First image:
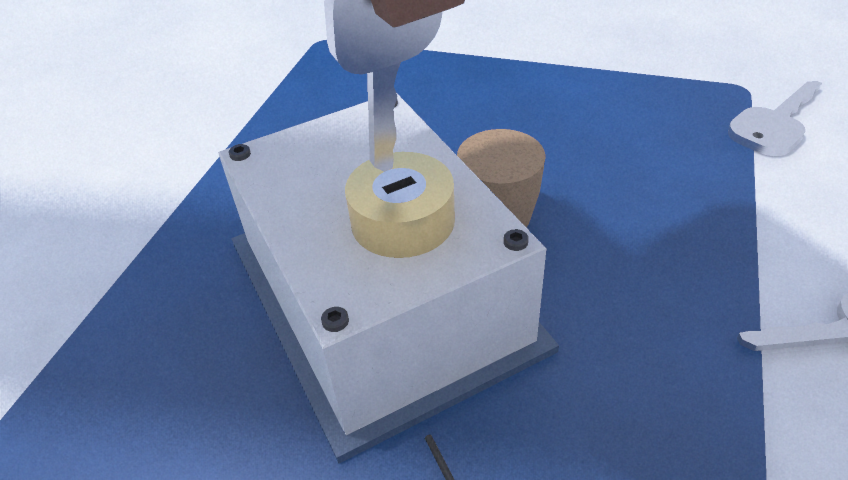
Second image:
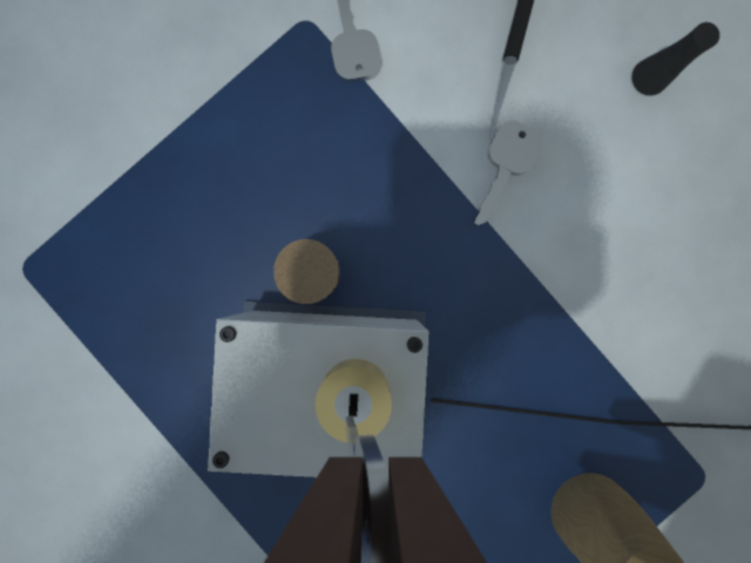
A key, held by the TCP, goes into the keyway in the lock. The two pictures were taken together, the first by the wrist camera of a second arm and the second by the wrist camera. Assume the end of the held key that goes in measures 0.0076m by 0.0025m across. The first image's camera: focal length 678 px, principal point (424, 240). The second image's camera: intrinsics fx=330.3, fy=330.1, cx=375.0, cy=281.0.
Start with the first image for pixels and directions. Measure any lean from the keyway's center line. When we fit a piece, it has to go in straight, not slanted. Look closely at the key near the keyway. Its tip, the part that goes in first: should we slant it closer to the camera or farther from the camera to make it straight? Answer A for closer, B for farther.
A

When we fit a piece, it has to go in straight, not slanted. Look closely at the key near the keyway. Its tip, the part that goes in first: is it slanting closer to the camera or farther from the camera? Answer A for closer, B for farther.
B

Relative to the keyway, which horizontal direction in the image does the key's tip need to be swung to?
Right

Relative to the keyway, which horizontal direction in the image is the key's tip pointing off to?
Left

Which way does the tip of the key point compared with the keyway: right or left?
Left

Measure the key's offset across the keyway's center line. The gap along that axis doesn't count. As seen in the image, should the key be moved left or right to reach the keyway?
Right

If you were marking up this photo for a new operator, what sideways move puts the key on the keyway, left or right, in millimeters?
Right, 2.8 mm

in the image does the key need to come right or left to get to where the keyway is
right
